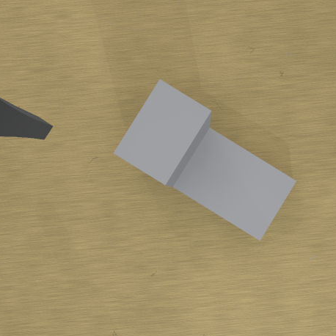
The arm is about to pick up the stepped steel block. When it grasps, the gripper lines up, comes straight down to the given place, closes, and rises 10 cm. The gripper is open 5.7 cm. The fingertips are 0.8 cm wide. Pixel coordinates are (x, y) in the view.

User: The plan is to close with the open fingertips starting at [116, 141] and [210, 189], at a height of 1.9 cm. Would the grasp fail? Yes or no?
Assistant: No
